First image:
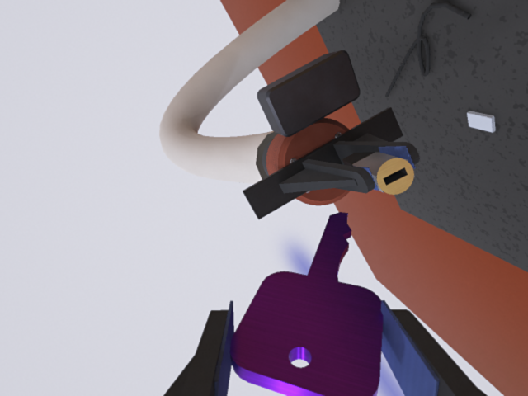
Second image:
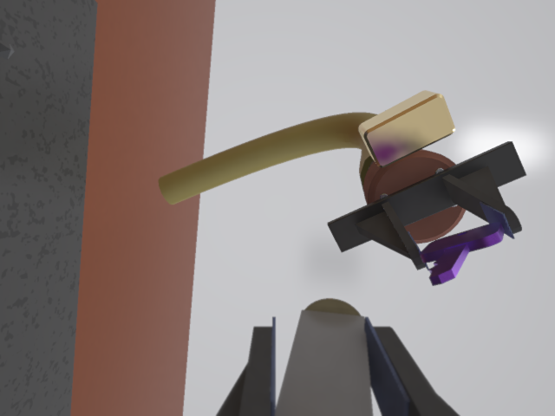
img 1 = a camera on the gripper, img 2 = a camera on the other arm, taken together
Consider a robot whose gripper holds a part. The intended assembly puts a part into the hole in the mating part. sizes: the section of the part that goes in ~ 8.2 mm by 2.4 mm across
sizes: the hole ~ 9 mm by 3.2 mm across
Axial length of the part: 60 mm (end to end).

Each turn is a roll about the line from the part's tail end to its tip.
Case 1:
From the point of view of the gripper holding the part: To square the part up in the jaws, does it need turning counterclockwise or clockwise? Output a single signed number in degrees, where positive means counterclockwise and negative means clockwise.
-3
